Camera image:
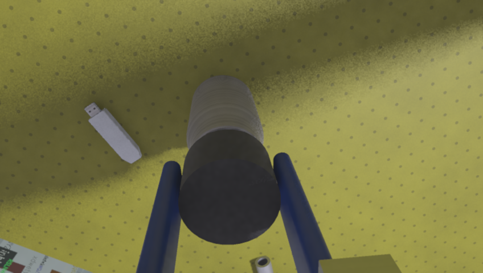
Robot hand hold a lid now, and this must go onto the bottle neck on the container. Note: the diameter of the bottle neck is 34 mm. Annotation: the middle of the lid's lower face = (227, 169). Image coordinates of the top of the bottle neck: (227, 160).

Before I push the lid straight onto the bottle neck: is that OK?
Yes. It's lined up and straight, so slide it straight on.
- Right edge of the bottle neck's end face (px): (262, 158)
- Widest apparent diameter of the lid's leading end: 87 px
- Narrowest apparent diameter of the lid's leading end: 76 px
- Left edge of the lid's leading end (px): (183, 172)
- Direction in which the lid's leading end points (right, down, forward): [-0.07, -0.41, 0.91]
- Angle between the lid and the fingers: 0°
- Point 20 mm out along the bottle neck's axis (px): (228, 183)

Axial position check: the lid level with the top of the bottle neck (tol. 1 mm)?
No
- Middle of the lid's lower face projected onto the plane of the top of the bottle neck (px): (226, 160)
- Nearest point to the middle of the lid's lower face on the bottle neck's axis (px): (227, 169)
